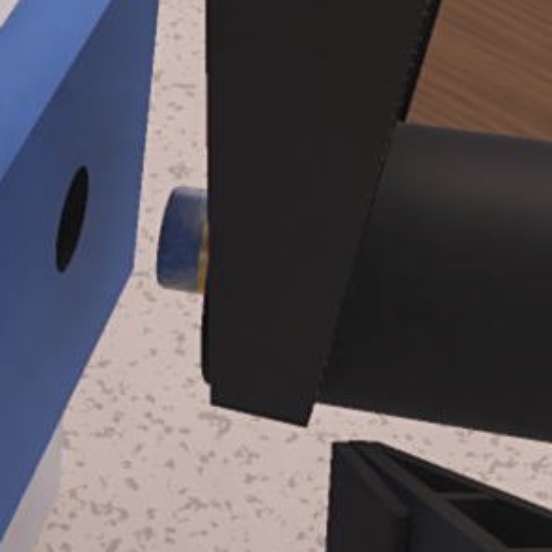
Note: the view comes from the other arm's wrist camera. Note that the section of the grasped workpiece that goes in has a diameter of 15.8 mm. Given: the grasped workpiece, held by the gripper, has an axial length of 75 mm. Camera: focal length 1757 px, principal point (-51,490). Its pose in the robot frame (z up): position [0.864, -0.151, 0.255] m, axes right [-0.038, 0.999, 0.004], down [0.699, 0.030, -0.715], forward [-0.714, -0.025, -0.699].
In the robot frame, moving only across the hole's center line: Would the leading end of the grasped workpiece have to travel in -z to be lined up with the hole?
No

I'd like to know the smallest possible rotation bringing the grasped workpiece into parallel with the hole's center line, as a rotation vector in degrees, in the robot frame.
[-3, 1, -1]

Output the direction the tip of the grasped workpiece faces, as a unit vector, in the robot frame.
[-0.29, -0.96, -0.06]

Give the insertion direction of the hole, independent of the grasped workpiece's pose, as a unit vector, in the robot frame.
[-0.31, -0.95, 0.00]

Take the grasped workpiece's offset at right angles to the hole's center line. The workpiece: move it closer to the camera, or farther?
Closer

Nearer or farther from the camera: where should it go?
nearer

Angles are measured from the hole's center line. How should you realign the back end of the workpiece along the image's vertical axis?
Tilt it down

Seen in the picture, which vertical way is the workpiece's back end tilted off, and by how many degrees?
Up, 4°

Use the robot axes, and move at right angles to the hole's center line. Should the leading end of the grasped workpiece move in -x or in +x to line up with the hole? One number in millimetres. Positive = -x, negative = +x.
-9.5
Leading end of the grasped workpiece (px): (168,236)
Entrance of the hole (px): (72,219)
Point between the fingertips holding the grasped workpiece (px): (297,309)
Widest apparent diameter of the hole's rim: 110 px
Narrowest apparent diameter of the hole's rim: 23 px
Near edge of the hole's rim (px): (60,217)
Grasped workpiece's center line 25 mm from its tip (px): (332,261)
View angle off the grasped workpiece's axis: 80°
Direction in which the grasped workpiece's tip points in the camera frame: [-0.94, -0.18, 0.27]
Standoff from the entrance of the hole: 12.5 mm
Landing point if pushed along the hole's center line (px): (89,219)
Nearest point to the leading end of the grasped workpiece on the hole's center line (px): (154,237)
